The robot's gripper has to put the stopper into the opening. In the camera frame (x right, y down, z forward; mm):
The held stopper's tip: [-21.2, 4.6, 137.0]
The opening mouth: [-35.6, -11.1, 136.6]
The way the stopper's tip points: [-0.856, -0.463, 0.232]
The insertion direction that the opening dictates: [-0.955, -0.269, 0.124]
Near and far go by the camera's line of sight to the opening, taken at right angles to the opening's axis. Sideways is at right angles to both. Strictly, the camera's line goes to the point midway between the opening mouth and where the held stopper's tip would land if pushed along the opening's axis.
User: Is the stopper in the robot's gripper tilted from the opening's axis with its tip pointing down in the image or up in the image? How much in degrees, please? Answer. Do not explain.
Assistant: 13° up

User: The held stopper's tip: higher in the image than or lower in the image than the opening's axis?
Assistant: Lower

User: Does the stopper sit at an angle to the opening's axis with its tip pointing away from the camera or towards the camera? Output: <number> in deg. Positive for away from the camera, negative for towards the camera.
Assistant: 6

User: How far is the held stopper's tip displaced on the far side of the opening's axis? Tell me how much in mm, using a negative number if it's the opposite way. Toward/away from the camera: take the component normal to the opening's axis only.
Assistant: 3
